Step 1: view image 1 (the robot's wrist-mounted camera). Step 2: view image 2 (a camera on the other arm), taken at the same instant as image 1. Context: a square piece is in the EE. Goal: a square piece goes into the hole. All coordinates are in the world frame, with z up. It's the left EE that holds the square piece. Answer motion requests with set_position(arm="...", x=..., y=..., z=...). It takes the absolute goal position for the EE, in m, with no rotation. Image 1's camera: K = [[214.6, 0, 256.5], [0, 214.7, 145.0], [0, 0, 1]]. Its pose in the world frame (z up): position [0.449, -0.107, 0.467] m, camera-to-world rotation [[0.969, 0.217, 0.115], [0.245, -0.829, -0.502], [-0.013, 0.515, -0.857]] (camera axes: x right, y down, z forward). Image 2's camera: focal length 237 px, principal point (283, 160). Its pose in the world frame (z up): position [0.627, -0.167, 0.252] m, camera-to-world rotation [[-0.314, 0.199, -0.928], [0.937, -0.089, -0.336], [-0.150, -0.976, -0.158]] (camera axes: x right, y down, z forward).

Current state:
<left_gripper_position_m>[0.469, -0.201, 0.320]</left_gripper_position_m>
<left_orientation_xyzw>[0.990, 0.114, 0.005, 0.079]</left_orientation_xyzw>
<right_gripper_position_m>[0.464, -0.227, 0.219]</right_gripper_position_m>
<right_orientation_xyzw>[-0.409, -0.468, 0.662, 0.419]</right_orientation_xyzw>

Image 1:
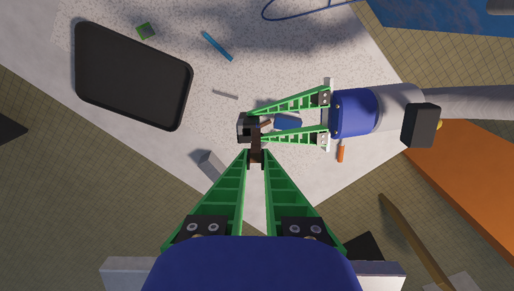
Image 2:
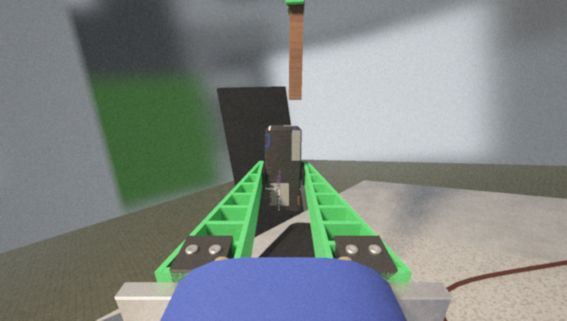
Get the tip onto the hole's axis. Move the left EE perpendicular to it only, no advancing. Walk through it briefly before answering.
Now at [0.469, -0.201, 0.320]
Move by [-0.010, -0.009, 0.001]
x: 0.469 - 0.010 = 0.459
y: -0.201 - 0.009 = -0.210
z: 0.320 + 0.001 = 0.321
Answer: set_position(arm="left", x=0.459, y=-0.210, z=0.321)
